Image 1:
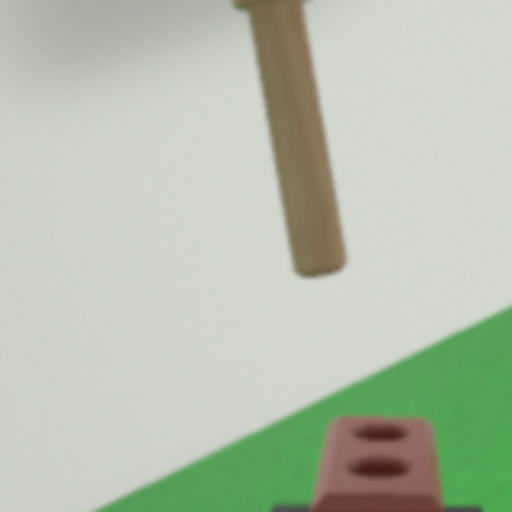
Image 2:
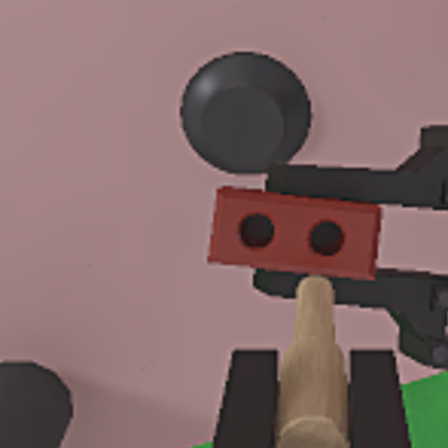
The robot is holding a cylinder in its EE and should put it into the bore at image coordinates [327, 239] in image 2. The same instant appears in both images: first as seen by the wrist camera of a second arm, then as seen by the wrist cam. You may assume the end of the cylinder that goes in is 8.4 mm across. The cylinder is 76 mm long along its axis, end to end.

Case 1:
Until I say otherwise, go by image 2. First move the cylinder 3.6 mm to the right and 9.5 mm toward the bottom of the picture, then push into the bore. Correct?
Not yet. That move goes the wrong way. Tilt the cylinder's tail end 11.8 degrees toward the top of the picture, pivoting on its tip. Shift the cylinder 3.6 mm to the right and 9.5 mm toward the top of the picture. Then push it straight in.
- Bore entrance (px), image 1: (378, 467)
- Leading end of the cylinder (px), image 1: (322, 274)
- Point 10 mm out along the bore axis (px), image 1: (381, 402)
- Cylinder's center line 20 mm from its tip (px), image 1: (299, 145)
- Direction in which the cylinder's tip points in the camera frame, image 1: [0.16, 0.99, 0.05]
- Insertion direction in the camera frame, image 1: [-0.04, 1.00, 0.04]
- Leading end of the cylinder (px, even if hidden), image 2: (315, 291)
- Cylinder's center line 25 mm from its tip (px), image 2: (314, 332)
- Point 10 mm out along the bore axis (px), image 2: (328, 242)
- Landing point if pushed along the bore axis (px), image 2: (312, 276)
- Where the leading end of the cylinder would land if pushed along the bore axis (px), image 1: (315, 460)
